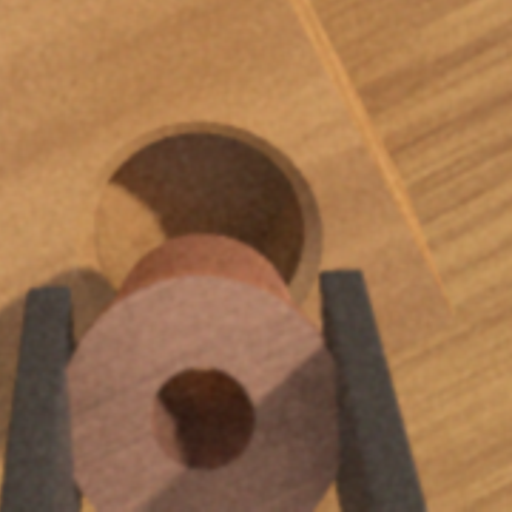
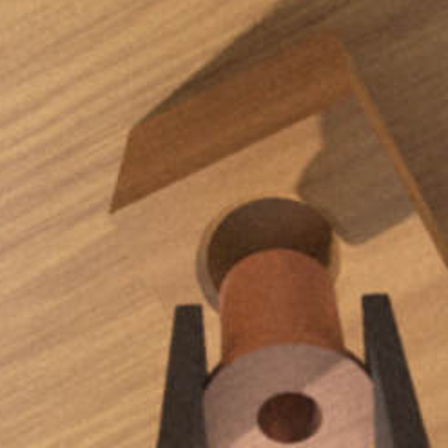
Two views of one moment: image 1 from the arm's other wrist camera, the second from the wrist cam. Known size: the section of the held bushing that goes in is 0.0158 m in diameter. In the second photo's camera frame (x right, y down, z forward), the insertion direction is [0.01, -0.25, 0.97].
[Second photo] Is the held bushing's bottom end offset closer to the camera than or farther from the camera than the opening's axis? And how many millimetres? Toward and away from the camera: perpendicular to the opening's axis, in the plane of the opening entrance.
2.0 mm closer

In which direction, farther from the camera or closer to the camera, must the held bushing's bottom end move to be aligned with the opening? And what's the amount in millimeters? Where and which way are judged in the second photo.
2.0 mm farther

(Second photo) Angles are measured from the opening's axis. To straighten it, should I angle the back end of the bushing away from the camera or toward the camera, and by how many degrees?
Toward the camera, 8 degrees

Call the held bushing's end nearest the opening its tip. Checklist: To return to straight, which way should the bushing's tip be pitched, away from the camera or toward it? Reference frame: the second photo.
The tip should be pitched 8° away from the camera.
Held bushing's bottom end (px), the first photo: [203, 324]
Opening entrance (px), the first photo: [199, 240]
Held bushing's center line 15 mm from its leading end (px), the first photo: [203, 382]
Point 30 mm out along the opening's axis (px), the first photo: [208, 390]
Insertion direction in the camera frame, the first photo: [0.03, -0.16, 0.99]
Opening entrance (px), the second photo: [274, 264]
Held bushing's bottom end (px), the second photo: [277, 298]
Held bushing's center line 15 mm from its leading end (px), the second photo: [285, 373]
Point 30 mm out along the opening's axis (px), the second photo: [282, 379]
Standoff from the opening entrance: 13.8 mm
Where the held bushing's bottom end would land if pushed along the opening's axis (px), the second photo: [274, 252]
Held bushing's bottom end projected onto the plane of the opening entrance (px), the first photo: [199, 260]
